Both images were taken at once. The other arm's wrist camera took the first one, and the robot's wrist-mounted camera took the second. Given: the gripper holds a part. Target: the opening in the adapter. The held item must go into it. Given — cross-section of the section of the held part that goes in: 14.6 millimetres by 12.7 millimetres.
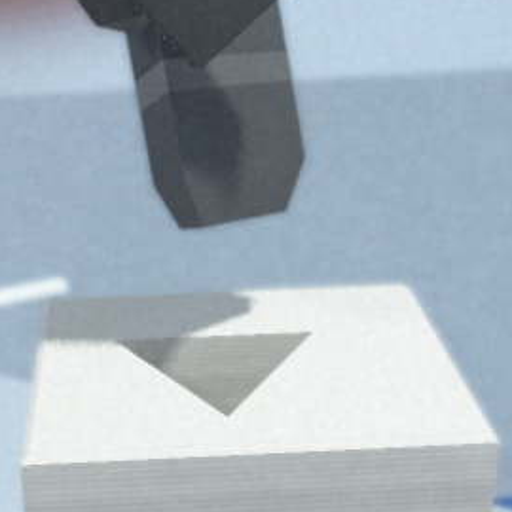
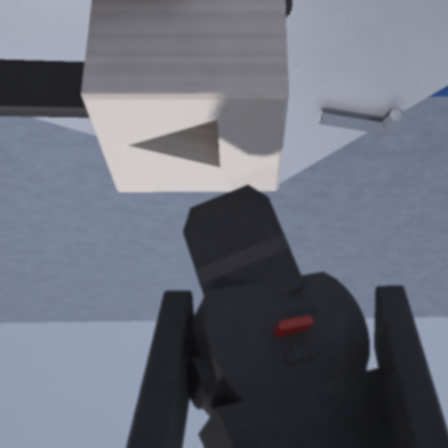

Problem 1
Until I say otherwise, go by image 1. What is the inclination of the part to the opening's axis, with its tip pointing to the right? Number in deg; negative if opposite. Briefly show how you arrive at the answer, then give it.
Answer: Tip at (223, 223)
10 mm back along its center line: (203, 109)
If it were straight, that would be at (222, 110)
The difference has a component of 19.2 px to the left
At about 11.73 px/mm, that's 19.2 / 11.73 = 1.6 mm
Its rear end leans asin(1.6 / 10) = 9° that way, so its tip points to the right
Answer: 9
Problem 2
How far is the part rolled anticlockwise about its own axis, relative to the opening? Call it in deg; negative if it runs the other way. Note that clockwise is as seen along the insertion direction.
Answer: -19
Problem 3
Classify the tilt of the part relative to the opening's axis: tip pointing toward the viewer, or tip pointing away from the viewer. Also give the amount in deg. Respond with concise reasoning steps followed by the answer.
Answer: If it were straight, the part would be seen about 71° from end-on
It's seen about 89° from end-on
Its rear end leans 89 - 71 = 18° away from the viewer, so its tip points toward the viewer
Answer: toward, 18°
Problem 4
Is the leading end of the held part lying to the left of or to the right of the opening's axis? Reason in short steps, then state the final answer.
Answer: Tip at (223, 223), opening at (218, 360)
Gap along the axis ≈ 10.4 mm
Pushed straight in, it lands at (224, 332)
Its miss has a component of 7.2 px to the right
Scale that way ≈ 11.32 px/mm
Offset = 7.2 / 11.32 = 0.6 mm
Answer: right
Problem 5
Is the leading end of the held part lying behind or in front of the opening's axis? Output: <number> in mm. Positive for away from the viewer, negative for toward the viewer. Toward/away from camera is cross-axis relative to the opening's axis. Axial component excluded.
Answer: 6.0
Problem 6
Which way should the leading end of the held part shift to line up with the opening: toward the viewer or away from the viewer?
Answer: toward
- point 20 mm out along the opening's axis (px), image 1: (214, 133)
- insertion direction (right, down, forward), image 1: [0.02, 0.92, 0.39]
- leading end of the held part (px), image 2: (223, 203)
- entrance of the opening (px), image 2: (188, 145)
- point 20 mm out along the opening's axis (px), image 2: (185, 257)
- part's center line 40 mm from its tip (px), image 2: (313, 444)
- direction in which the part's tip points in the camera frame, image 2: [-0.33, -0.77, 0.55]
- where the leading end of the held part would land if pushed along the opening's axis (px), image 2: (223, 147)
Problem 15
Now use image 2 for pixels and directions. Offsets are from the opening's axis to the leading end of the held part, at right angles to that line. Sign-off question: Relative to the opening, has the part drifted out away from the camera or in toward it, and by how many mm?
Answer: Out away from the camera, 0.8 mm
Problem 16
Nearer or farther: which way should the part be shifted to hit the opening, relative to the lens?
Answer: Nearer
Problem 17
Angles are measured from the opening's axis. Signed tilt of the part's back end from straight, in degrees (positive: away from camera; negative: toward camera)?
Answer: -10°
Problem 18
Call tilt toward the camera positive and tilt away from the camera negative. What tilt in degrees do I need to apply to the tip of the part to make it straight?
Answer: +10°
